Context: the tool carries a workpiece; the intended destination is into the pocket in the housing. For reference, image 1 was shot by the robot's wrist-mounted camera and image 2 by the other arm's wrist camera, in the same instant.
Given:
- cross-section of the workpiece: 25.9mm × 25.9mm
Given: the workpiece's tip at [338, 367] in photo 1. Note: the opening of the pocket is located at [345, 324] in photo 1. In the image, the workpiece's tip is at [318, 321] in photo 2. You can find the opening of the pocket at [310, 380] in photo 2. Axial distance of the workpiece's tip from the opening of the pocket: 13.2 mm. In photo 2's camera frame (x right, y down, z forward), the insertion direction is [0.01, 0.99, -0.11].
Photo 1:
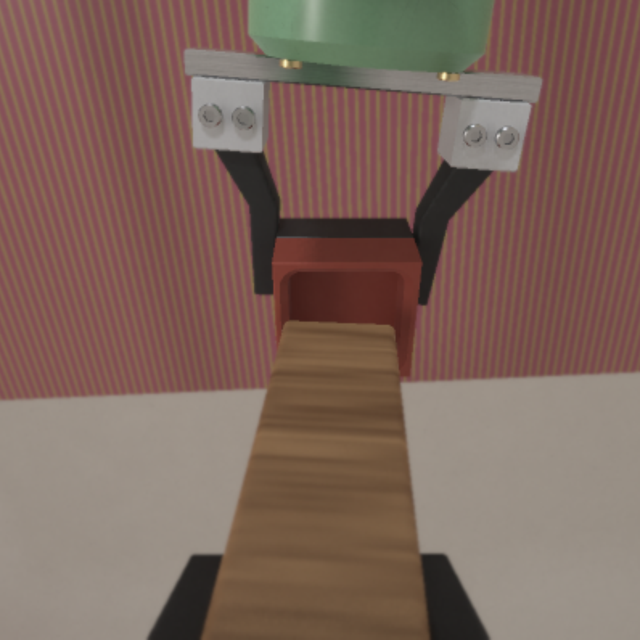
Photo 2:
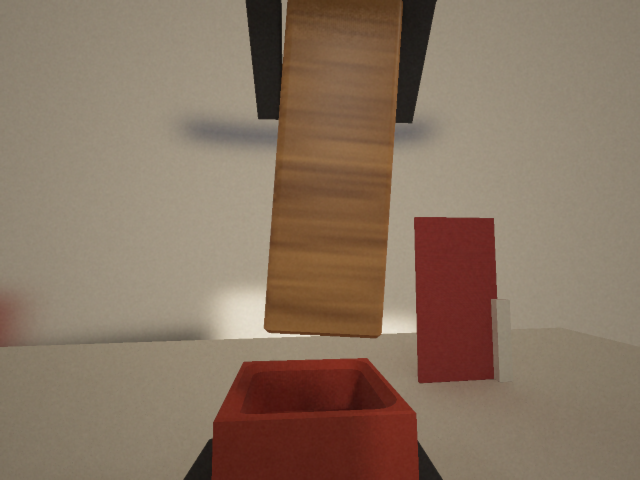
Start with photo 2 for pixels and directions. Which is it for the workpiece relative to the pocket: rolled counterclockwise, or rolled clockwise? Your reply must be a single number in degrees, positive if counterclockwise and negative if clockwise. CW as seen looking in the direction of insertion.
0
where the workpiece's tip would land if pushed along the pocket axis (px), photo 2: [319, 376]
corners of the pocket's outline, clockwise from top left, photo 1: [286, 275], [406, 275], [398, 368], [290, 368]
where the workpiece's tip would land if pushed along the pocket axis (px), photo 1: [336, 333]

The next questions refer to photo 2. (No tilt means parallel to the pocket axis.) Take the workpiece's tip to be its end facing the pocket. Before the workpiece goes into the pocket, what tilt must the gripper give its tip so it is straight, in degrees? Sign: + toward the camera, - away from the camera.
+5°

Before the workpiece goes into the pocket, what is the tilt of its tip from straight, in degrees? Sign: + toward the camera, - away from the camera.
-5°
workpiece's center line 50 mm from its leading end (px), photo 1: [324, 561]
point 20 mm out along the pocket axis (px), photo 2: [310, 295]

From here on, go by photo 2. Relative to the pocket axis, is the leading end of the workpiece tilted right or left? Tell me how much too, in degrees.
left, 4°

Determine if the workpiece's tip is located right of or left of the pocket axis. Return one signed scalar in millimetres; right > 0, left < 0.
2.1

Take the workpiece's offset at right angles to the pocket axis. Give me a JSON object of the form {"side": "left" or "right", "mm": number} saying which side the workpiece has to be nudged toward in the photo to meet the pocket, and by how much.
{"side": "left", "mm": 2.1}

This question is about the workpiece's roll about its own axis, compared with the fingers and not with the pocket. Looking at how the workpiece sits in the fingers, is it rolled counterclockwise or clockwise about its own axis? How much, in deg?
0°
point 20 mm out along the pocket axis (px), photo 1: [349, 376]

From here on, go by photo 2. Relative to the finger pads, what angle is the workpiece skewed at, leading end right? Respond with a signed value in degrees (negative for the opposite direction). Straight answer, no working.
-4
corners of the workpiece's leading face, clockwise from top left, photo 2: [273, 308], [356, 313], [378, 338], [267, 333]

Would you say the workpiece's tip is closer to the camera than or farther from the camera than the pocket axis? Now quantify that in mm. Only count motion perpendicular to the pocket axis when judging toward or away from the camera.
farther, 3.2 mm

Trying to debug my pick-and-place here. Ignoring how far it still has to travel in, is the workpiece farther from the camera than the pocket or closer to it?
Farther

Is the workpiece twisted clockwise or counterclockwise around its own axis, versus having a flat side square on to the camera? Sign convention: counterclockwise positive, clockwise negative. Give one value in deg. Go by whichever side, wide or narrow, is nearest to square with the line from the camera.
6
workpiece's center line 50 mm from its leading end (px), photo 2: [332, 126]

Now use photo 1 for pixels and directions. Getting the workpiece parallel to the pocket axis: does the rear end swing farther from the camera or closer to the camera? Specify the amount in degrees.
farther, 6°
